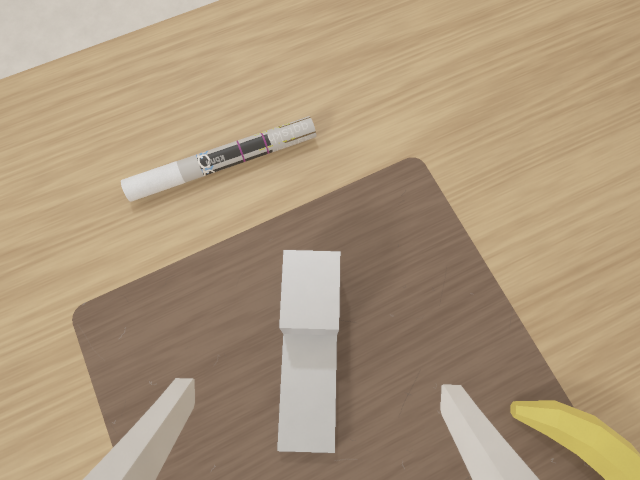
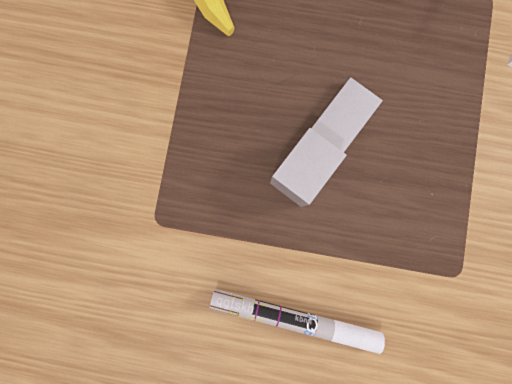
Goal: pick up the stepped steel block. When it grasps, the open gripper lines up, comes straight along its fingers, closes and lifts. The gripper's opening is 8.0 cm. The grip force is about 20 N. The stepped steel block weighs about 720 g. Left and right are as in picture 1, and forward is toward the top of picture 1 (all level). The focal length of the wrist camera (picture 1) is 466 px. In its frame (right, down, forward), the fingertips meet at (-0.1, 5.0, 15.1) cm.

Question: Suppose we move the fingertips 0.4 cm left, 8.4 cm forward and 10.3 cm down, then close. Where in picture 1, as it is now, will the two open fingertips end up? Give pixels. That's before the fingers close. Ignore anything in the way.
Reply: (244, 240) and (379, 243)

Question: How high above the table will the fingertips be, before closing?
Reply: 4.8 cm

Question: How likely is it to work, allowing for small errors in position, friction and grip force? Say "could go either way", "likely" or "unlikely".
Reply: unlikely

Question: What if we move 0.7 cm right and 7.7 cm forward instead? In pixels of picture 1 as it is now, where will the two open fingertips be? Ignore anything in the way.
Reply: (229, 174) and (442, 179)
